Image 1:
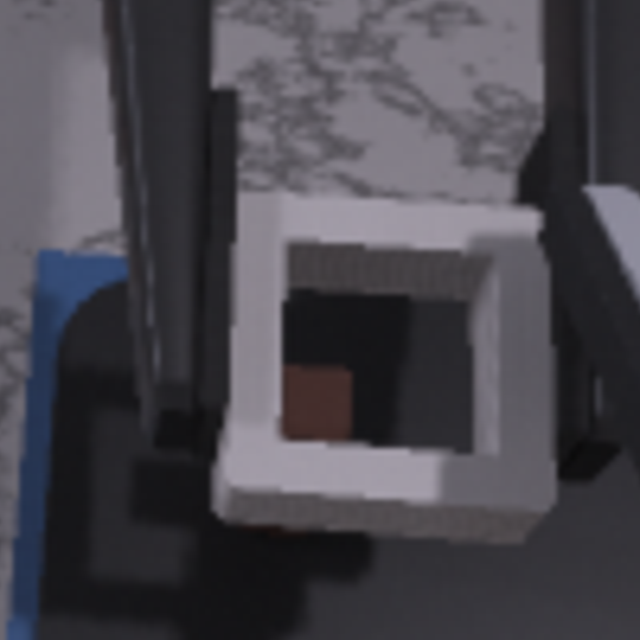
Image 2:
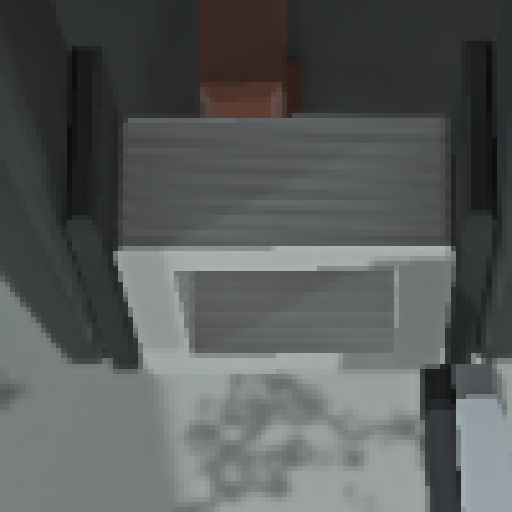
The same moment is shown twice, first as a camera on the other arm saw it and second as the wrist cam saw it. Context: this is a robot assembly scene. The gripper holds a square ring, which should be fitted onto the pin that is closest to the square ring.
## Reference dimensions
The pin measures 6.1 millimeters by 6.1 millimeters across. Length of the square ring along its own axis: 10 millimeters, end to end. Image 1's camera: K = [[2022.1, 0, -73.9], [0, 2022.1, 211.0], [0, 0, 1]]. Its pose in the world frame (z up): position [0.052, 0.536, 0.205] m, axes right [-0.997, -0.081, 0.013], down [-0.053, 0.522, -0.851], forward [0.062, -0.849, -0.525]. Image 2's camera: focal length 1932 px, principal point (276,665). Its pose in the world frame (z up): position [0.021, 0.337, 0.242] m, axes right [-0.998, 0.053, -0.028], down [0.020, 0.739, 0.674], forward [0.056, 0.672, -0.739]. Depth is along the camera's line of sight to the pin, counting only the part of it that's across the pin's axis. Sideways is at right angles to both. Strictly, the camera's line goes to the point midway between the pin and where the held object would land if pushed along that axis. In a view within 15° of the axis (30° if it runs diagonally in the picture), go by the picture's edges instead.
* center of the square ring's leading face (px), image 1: (370,387)
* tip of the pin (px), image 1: (313,399)
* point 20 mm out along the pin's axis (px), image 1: (348,312)
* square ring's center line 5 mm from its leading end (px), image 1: (380,366)
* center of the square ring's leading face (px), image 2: (290,191)
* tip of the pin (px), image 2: (242,115)
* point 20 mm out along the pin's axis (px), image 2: (239,368)
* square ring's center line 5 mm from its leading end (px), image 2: (289,254)
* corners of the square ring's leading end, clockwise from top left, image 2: (116,116), (454,112), (439,256), (150,258)
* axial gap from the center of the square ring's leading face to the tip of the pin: 5.9 mm
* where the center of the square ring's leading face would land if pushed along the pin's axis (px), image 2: (290,119)
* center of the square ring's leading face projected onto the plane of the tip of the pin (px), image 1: (358,410)
